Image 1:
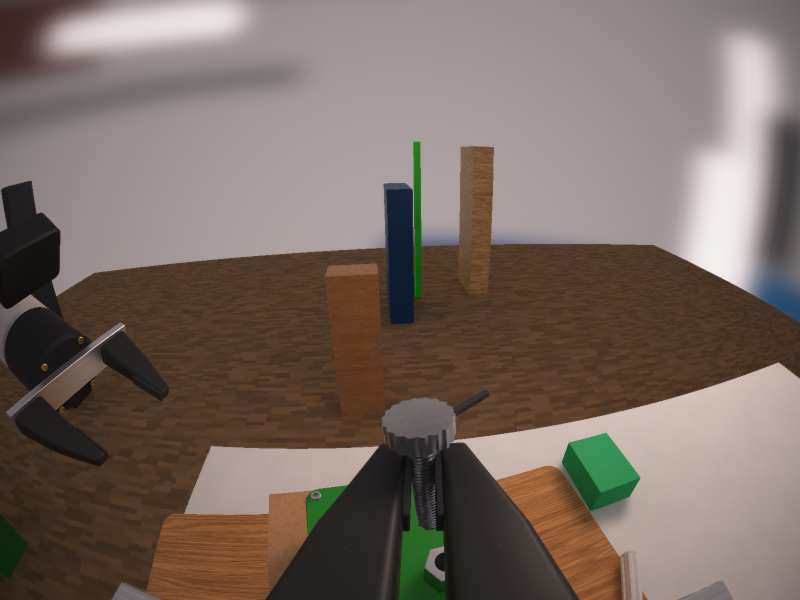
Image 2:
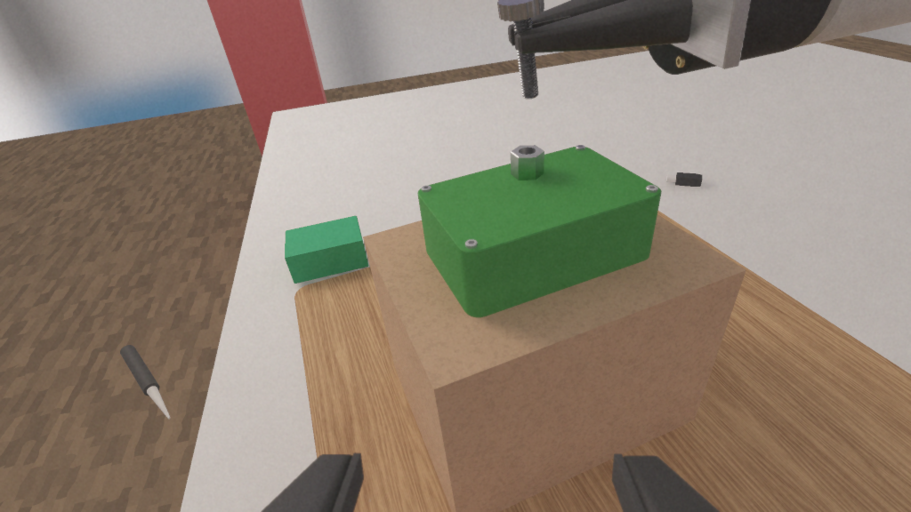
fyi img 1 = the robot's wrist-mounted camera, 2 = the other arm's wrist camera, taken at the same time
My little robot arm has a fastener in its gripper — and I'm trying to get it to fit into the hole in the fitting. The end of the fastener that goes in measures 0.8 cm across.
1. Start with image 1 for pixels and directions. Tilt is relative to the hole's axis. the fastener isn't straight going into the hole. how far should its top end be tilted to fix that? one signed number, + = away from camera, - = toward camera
-7°
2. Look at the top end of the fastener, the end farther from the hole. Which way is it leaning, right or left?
Left
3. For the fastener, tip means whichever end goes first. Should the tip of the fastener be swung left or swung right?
It should be swung left.
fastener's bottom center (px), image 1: (429, 521)
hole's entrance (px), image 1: (446, 561)
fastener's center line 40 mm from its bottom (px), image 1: (419, 425)
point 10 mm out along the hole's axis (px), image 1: (448, 550)
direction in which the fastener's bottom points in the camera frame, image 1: [0.11, 0.96, 0.26]
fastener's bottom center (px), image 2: (530, 95)
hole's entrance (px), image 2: (527, 150)
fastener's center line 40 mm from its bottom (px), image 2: (520, 5)
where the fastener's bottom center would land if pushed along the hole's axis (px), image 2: (530, 156)
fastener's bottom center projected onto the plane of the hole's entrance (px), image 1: (426, 561)
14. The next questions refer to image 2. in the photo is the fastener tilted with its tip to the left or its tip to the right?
right
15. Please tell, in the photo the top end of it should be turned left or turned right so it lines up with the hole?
right
